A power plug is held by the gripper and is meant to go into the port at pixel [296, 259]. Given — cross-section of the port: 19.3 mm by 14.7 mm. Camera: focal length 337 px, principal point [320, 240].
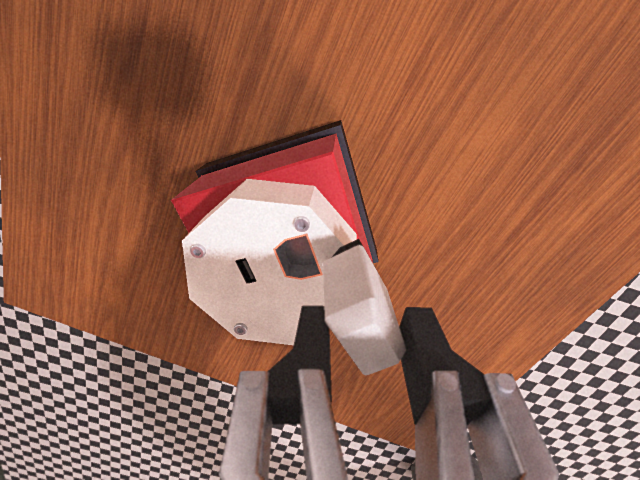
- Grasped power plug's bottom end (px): [352, 263]
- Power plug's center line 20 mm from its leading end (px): [358, 292]
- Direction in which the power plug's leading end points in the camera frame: [-0.02, -0.48, 0.88]
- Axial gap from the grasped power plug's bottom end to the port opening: 1.5 mm
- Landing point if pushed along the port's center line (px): [352, 261]
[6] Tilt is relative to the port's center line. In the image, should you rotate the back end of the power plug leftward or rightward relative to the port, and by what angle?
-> Leftward, 5°
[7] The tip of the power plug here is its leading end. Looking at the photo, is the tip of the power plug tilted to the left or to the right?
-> To the left.
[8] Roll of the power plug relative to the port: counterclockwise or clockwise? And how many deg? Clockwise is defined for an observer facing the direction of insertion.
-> Counterclockwise, 11 deg
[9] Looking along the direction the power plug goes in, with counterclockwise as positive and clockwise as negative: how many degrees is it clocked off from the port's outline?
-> 11°
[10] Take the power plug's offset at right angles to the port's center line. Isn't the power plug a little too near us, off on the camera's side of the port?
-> Yes
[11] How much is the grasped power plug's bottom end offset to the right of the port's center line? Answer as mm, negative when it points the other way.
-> 23.4
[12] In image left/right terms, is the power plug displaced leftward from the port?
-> No
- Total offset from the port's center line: 23.5 mm
